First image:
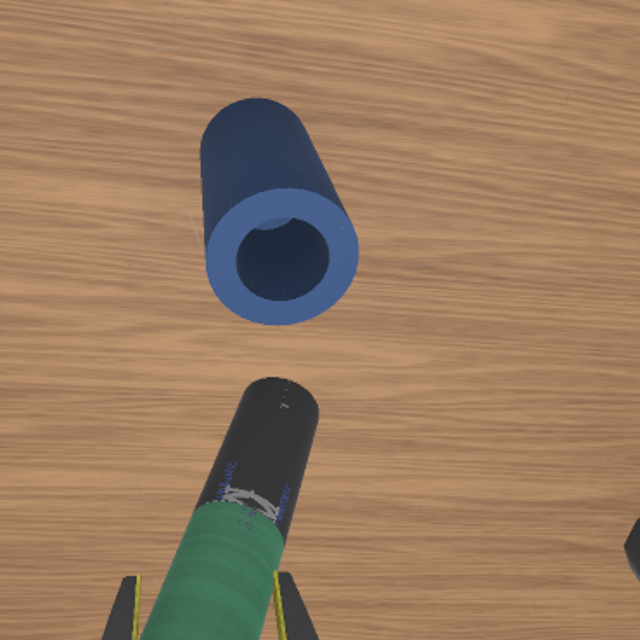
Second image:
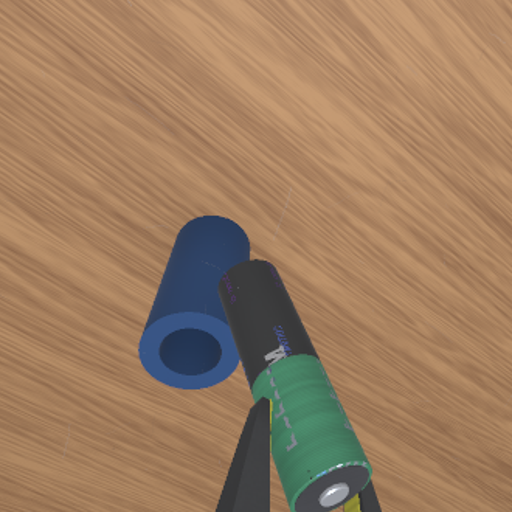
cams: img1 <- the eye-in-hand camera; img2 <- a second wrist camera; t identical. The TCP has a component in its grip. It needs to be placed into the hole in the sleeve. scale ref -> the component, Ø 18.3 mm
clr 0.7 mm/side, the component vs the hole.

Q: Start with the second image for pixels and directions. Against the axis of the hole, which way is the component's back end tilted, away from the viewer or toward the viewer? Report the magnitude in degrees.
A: Away, 6°
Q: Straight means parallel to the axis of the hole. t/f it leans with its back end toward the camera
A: false
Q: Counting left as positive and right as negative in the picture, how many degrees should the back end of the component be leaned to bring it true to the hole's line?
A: 19°
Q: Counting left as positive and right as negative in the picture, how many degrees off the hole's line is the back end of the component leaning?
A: -19°
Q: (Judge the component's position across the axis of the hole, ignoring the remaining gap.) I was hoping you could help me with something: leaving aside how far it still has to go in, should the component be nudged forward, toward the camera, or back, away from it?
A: back
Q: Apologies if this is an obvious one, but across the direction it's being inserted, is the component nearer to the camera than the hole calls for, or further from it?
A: nearer
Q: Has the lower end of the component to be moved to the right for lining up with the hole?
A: No
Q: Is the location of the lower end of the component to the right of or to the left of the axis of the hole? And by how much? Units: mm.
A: Right, 14.1 mm
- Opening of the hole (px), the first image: [282, 260]
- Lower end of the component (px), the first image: [280, 407]
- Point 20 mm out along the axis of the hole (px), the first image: [296, 311]
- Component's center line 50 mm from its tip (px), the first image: [214, 599]
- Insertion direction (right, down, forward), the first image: [-0.09, -0.51, 0.86]
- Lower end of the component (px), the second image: [248, 282]
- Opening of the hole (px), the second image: [190, 352]
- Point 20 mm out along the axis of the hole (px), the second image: [180, 399]
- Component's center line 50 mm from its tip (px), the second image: [307, 428]
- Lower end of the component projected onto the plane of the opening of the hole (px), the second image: [249, 274]
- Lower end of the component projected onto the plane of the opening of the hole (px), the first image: [278, 394]
